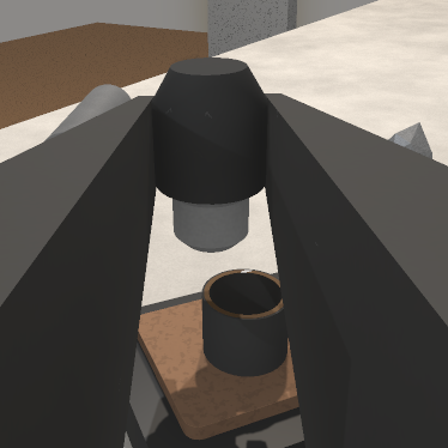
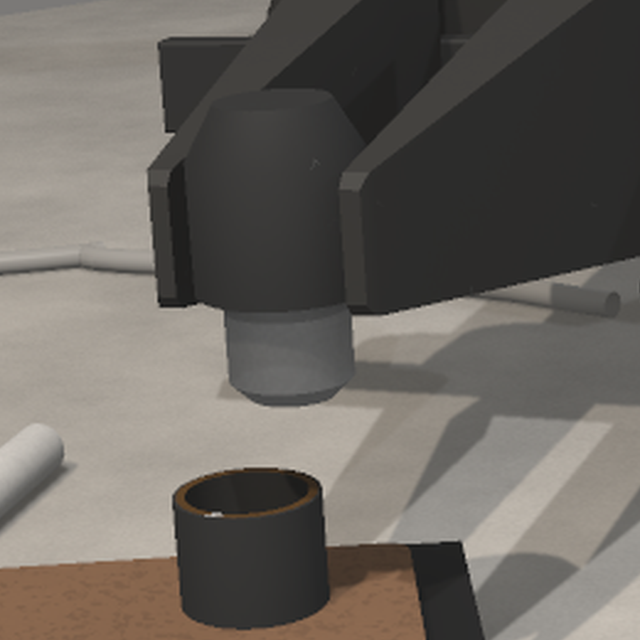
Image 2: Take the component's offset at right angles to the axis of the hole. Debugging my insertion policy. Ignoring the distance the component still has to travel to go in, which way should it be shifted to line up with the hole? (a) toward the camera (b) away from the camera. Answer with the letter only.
b
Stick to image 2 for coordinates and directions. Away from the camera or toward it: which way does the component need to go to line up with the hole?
away
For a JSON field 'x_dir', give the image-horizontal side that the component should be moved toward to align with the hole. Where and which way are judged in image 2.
left
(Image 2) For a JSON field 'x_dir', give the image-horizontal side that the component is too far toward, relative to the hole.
right
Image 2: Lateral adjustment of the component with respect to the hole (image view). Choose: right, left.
Left
